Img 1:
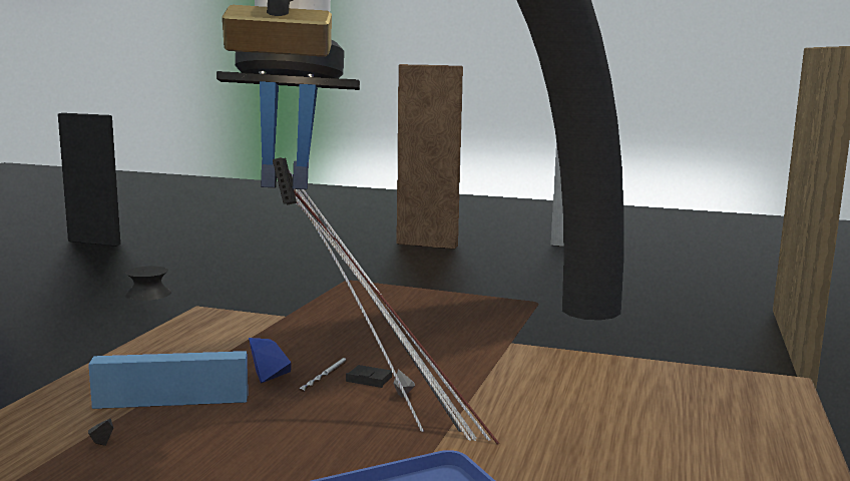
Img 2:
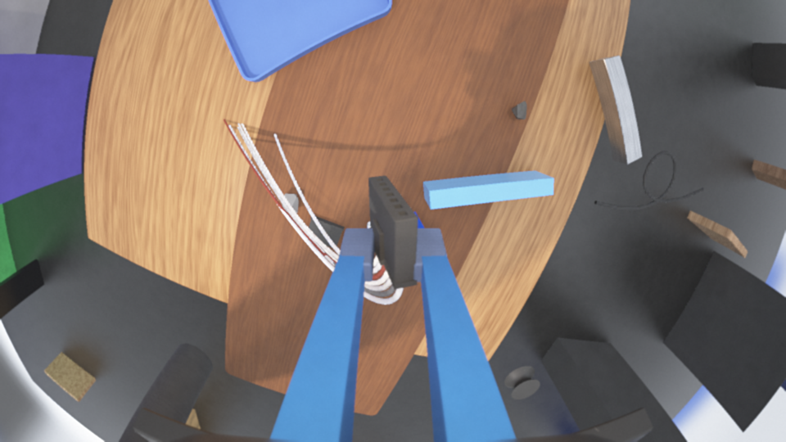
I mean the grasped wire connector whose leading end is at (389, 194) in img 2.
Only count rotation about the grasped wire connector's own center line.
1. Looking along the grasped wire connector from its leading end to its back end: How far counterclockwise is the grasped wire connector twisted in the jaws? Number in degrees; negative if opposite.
+17
